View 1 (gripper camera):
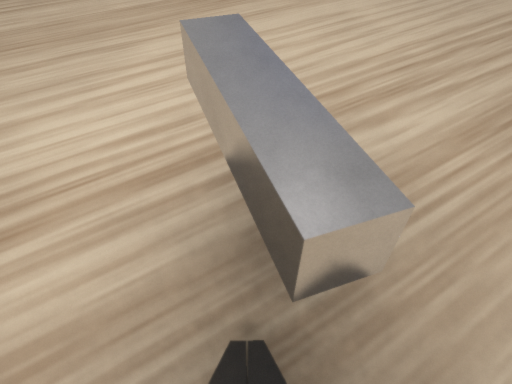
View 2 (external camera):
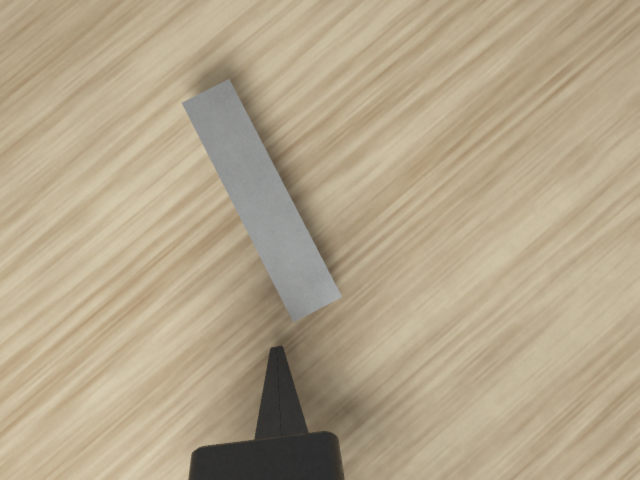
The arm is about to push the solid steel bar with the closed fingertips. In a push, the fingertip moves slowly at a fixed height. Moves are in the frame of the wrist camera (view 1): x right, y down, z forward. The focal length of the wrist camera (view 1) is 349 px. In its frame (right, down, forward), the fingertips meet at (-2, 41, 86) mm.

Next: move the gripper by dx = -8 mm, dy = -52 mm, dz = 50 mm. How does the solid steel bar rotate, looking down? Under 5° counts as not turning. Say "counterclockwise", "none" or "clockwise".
none

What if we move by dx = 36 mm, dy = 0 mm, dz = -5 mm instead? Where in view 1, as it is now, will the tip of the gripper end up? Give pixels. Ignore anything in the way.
(400, 367)
